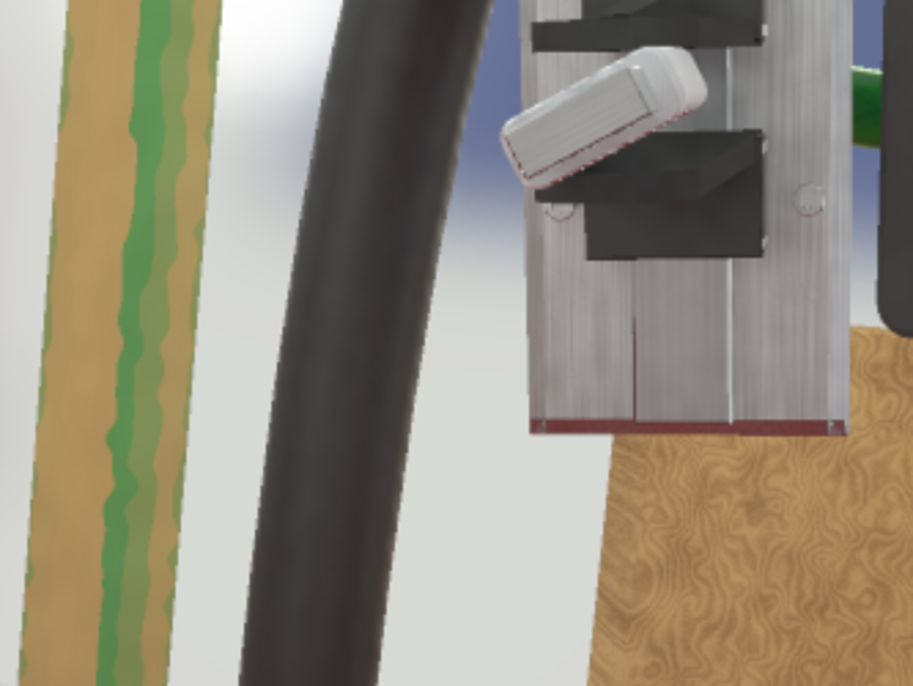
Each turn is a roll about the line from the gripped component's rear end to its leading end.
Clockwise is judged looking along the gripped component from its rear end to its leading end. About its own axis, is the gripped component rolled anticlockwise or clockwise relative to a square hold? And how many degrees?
Clockwise, 26 deg
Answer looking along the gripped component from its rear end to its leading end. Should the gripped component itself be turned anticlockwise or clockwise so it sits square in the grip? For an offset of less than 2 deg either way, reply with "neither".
Anticlockwise
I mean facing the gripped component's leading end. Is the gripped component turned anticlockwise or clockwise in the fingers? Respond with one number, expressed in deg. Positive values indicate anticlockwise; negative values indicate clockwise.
26
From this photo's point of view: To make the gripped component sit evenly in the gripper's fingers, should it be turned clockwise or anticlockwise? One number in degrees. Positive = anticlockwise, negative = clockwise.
-26
